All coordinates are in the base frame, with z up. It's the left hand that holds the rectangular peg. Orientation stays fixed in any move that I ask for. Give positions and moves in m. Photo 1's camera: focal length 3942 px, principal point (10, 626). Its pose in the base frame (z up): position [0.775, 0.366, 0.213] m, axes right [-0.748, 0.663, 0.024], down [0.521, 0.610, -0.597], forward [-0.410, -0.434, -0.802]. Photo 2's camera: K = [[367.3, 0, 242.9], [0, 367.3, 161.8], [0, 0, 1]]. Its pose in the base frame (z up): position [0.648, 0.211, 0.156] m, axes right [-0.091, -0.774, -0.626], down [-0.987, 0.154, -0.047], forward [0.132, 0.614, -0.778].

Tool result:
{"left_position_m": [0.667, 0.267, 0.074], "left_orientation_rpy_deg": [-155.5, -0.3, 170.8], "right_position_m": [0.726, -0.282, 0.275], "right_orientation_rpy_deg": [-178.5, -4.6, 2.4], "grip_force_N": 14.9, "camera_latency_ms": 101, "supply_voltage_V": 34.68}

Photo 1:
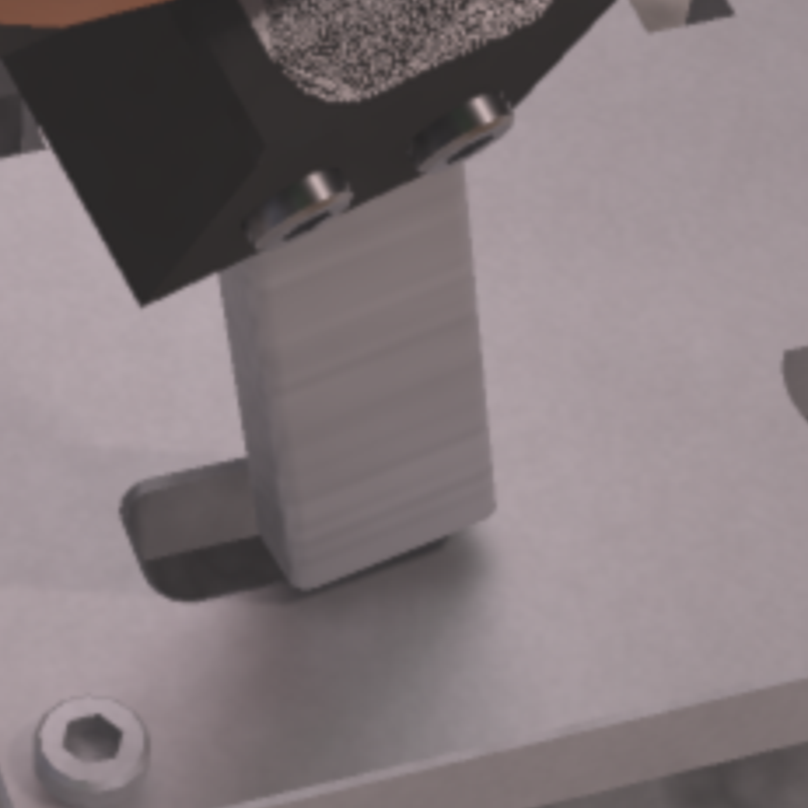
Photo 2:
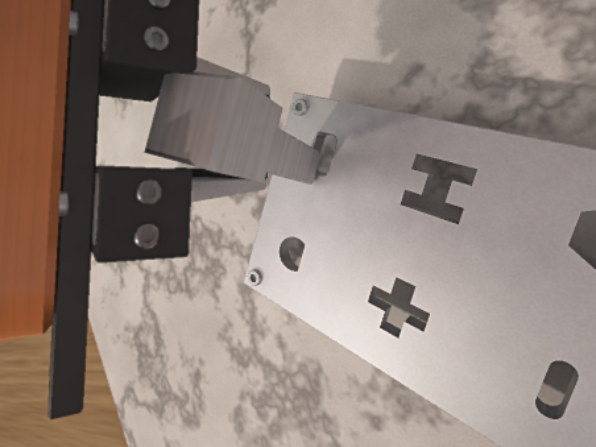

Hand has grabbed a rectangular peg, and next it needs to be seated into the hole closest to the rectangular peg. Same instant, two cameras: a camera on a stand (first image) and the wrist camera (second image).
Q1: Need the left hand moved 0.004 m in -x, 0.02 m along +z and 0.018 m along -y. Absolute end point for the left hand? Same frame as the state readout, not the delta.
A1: [0.663, 0.249, 0.094]
